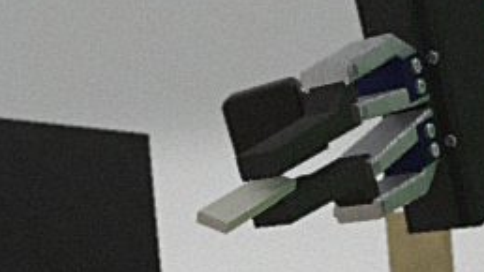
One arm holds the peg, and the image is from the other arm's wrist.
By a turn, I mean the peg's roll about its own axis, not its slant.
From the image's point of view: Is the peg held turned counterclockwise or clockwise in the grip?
Clockwise
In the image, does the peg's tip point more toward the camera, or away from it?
Toward
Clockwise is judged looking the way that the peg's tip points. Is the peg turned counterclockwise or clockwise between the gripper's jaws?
Counterclockwise
